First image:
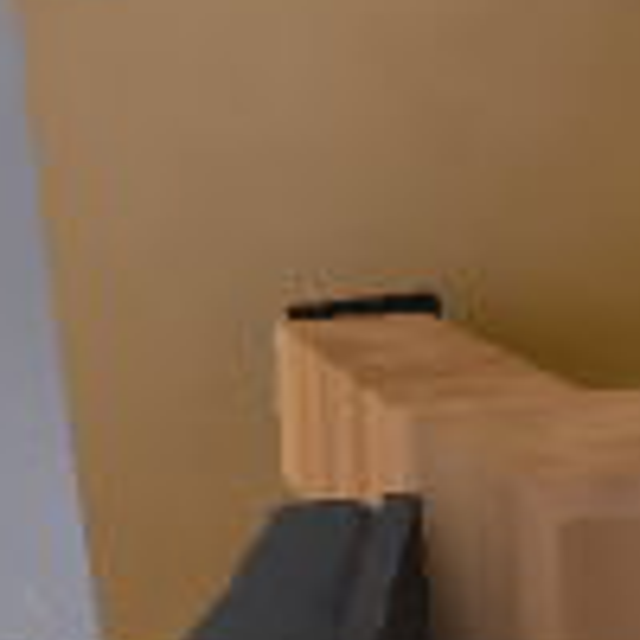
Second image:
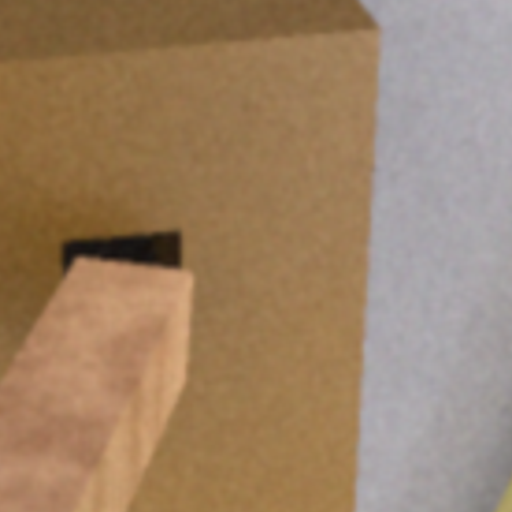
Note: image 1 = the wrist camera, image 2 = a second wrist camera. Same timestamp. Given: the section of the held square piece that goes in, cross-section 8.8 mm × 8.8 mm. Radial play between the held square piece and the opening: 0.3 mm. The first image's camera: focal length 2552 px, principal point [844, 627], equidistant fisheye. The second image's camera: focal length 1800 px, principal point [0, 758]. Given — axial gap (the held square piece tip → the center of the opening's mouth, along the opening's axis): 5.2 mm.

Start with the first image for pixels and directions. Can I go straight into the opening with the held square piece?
No. Tilt the held square piece's back end 19 degrees to the left, pivoting on its leading end. Turn it 5 degrees anticlockwise, as seen from its back end. Then push it straight in.
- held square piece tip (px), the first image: [353, 392]
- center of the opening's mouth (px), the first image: [371, 375]
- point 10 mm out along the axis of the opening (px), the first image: [342, 403]
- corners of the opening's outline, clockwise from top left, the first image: [285, 306], [438, 289], [456, 444], [305, 459]
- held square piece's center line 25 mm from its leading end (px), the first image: [437, 456]
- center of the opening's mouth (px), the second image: [123, 293]
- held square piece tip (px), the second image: [132, 318]
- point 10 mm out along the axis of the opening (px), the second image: [137, 348]
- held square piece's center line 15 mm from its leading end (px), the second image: [84, 410]
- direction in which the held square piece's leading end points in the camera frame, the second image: [0.28, -0.60, 0.75]
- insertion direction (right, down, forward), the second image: [-0.05, -0.61, 0.79]
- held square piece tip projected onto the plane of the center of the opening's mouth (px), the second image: [125, 291]
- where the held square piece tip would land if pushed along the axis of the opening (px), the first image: [368, 378]
